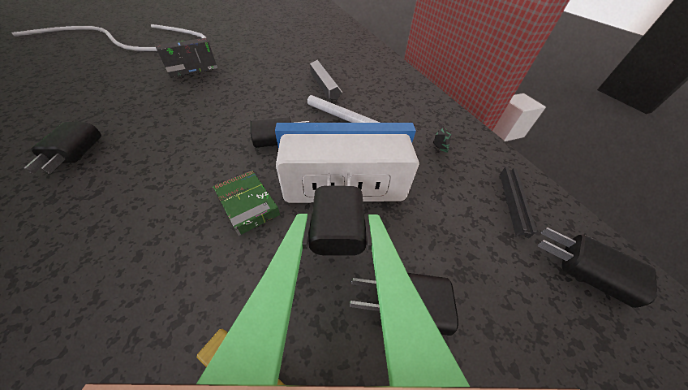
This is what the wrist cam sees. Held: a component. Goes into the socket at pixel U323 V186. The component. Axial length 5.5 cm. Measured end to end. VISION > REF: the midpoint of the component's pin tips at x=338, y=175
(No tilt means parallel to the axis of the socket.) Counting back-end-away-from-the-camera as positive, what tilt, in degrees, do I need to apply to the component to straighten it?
4 degrees
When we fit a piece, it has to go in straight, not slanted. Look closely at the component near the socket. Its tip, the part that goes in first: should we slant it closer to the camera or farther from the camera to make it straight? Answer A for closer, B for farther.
A
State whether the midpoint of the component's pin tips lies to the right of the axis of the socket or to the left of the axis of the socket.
right
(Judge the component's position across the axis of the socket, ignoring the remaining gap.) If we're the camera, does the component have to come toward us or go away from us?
away from us
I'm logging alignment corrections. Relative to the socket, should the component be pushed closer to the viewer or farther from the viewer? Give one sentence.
It should be pushed farther from the viewer.
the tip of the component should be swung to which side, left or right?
left
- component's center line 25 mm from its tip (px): x=338, y=203
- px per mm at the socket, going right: 1.4
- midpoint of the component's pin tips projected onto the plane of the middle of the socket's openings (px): x=338, y=173
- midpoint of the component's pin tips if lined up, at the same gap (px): x=323, y=188
